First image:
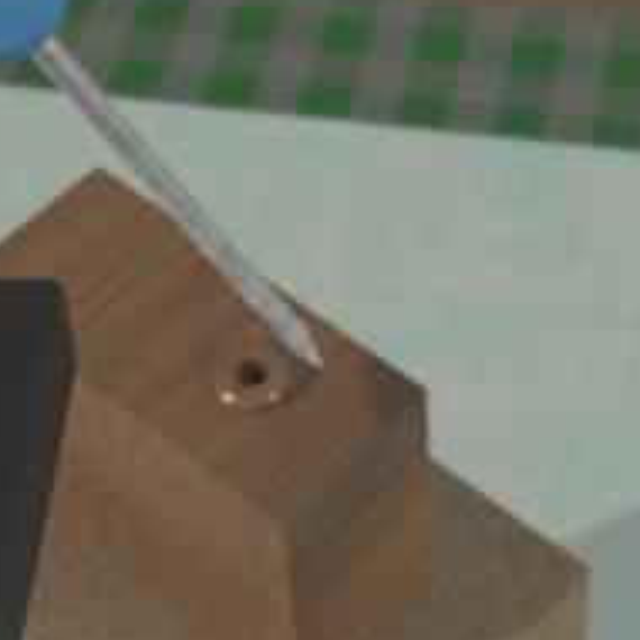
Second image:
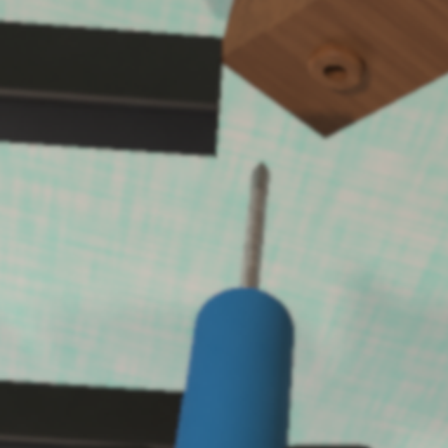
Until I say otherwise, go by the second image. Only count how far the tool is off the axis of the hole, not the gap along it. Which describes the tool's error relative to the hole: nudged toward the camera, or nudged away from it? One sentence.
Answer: It's nudged away from the camera.

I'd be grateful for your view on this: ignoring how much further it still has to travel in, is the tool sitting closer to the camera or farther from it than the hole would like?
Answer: farther

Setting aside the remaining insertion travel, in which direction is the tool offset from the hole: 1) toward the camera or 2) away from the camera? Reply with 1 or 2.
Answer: 2

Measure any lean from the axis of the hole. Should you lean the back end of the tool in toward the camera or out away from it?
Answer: away

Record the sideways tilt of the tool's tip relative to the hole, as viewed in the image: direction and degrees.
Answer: Left, 4°

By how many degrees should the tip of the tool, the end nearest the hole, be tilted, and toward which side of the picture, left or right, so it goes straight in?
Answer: 4° to the right

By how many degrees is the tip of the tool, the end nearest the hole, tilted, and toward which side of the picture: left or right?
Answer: 4° to the left

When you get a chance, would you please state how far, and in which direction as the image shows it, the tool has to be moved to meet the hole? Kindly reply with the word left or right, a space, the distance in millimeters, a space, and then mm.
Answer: right 5.5 mm

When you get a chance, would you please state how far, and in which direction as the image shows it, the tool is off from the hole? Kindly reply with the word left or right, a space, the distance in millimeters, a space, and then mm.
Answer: left 5.5 mm

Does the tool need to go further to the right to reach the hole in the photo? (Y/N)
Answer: Y
